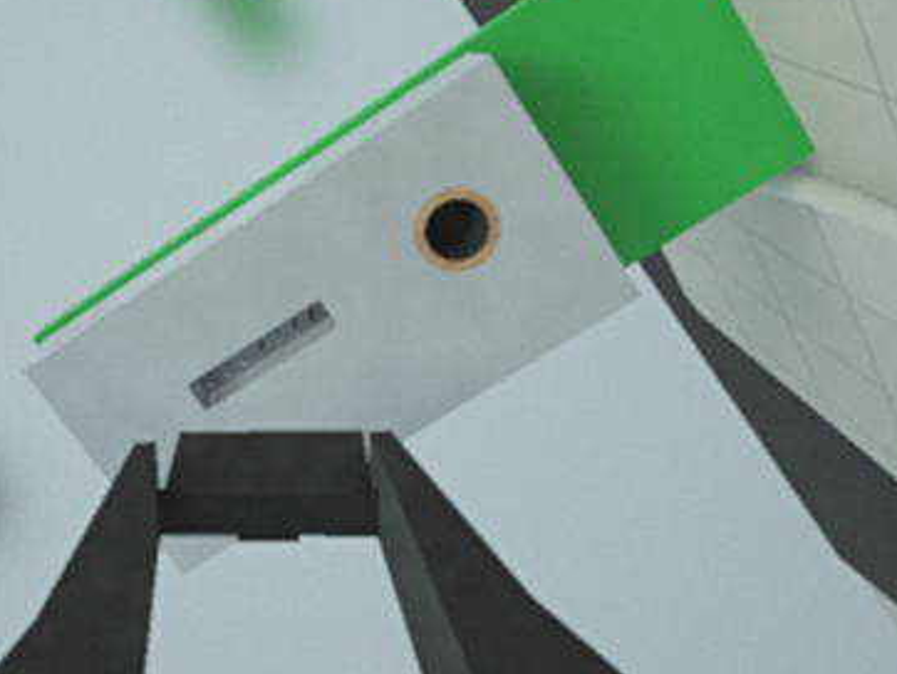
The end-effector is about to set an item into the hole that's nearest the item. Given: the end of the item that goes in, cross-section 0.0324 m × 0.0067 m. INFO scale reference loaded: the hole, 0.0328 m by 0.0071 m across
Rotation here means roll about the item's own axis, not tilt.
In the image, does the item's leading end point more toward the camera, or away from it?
away
